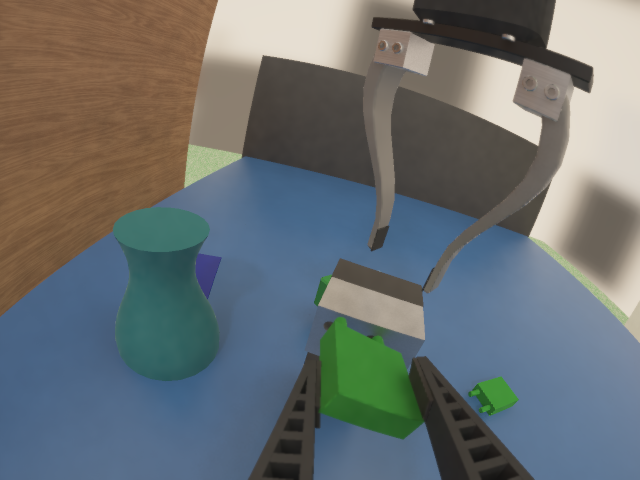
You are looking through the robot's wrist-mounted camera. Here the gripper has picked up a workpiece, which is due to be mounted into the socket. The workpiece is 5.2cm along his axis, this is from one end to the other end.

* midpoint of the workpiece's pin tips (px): (359, 330)
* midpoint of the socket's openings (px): (350, 333)
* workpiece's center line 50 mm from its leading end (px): (373, 416)
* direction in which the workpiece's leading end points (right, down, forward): [0.01, -0.28, 0.96]
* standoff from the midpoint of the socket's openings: 2 mm
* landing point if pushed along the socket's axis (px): (359, 327)

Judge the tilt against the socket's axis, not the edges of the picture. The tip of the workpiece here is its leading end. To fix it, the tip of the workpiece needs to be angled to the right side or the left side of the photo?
It needs to be angled to the right side.

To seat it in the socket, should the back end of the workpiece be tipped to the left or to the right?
left

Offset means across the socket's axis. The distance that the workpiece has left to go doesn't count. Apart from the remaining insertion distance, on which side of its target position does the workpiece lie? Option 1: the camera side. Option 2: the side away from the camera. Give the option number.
1

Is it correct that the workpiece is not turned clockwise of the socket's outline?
No

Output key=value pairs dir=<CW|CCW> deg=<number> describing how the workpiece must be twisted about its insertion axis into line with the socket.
dir=CCW deg=17

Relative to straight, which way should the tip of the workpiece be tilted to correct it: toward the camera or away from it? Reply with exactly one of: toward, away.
toward

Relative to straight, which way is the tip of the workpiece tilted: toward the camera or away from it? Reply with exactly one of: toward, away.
away

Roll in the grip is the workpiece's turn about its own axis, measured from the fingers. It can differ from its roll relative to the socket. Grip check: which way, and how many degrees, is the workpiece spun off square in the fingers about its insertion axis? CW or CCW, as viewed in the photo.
CW 31°
